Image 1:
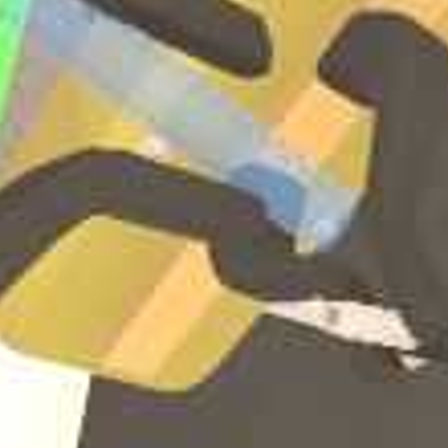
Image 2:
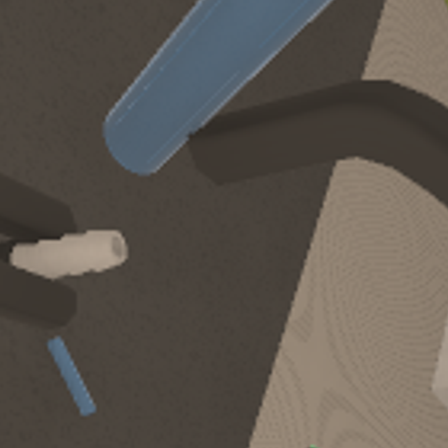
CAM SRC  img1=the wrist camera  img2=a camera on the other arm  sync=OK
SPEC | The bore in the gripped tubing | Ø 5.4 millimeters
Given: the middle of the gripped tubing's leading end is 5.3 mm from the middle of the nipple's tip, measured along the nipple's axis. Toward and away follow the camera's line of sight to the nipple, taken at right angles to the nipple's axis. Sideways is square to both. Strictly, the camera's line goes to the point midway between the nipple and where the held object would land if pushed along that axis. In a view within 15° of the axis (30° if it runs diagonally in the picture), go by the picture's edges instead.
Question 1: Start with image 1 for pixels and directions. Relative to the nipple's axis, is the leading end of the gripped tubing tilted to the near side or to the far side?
near side

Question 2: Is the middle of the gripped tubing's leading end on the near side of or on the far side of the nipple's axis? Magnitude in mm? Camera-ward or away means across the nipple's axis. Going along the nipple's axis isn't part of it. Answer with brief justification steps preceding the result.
Image 1: leading end at [336, 225], nipple at [332, 315]
Image 2: leading end at [133, 141], nipple at [117, 246]
Let g be the gap along the axis, d the offset away from image 1's camera, and s the offset downward in image 1
s ≈ -10.7 mm
In image 1 it looks 1.7 mm out along the axis: 0.71 g + 0.7 d + 0.04 s = 1.7
In image 2 it looks 4.6 mm out along the axis: 0.84 g - 0.53 d + 0.1 s = 4.6
Solving: g = 5.3 mm, d = -2.3 mm
Final answer: 2.3 mm to the near side

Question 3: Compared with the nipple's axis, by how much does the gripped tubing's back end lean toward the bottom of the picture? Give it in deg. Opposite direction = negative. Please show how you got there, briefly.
Leading end at [336, 225]
30 mm back along its center line: [105, 51]
If it were straight, that would be at [110, 150]
The difference has a component of 106.5 px toward the top of the picture
At about 10.58 px/mm, that's 106.5 / 10.58 = 10.1 mm
Its back end leans asin(10.1 / 30) = 20° that way, so its leading end points toward the bottom of the picture
Final answer: -20

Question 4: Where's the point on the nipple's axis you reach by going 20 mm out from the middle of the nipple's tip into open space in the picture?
[204, 288]

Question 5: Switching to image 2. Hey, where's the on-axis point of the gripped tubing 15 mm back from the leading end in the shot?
[197, 71]

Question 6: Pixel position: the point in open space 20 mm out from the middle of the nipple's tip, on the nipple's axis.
[260, 220]

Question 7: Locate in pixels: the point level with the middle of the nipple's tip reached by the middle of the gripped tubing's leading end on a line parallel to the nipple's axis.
[97, 151]

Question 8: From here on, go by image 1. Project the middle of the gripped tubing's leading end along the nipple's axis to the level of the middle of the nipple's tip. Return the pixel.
[366, 235]
